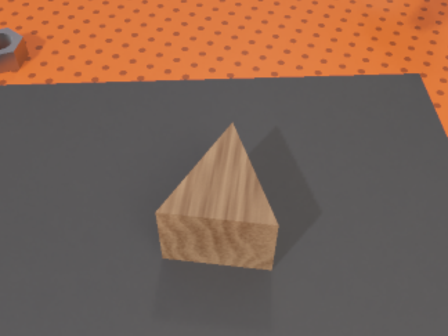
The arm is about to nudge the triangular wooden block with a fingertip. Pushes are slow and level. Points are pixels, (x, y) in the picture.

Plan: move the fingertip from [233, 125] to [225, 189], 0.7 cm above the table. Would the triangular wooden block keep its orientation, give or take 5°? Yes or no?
Yes
